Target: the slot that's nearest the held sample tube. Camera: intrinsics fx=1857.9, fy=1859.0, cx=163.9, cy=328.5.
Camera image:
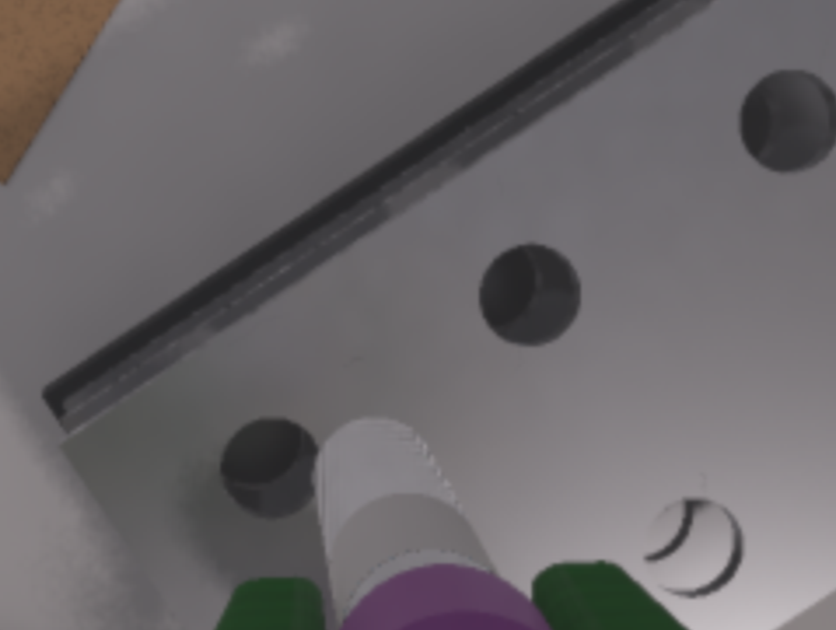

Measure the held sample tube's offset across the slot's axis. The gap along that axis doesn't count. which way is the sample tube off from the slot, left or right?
right

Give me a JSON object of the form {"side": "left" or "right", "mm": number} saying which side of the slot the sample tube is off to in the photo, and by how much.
{"side": "right", "mm": 6}

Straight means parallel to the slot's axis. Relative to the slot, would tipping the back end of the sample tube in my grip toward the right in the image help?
Yes

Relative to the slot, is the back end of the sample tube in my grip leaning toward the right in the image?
No

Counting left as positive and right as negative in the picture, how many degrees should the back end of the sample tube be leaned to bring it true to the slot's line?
-5°

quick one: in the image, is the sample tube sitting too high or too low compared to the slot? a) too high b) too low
a
